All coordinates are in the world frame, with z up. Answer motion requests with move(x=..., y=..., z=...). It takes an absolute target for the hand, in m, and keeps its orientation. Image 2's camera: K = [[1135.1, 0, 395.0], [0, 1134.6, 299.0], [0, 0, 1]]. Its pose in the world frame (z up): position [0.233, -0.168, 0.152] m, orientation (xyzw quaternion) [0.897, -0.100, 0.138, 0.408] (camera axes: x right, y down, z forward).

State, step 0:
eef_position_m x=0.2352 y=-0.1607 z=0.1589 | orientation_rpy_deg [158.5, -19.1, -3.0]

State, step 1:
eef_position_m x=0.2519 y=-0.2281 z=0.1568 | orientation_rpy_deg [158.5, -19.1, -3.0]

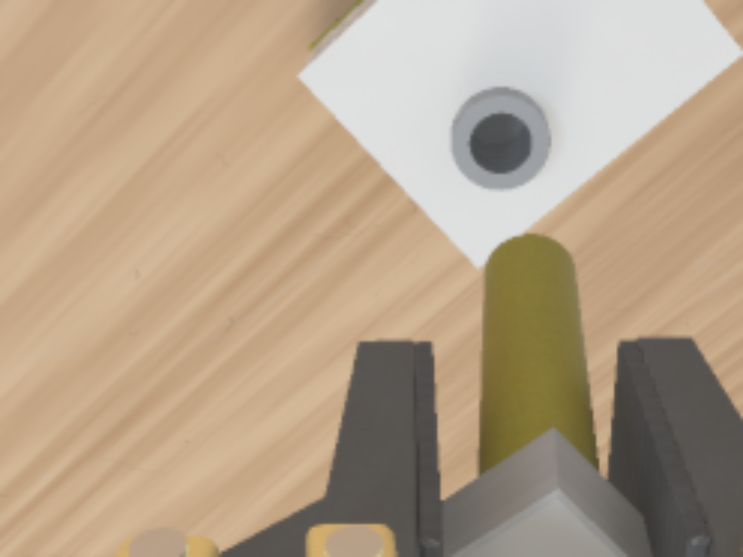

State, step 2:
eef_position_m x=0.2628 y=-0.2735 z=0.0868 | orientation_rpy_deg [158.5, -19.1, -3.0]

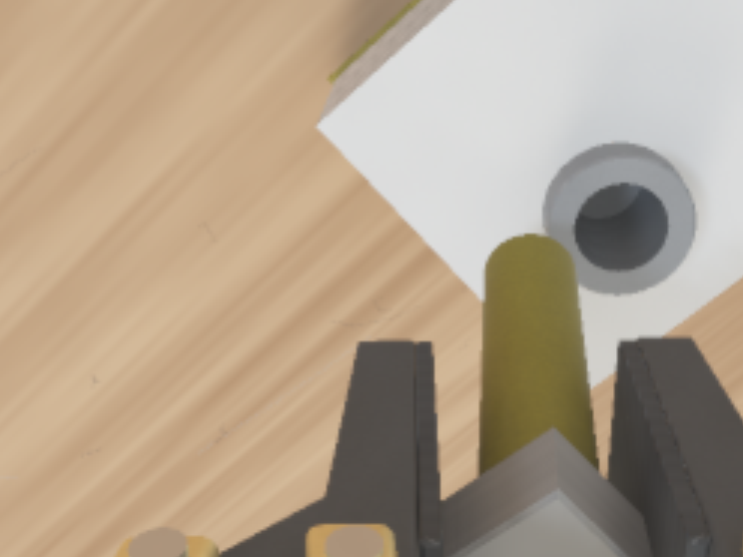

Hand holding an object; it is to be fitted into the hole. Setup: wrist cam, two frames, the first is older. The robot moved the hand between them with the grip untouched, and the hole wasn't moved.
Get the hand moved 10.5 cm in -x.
move(x=0.1578, y=-0.2735, z=0.0868)
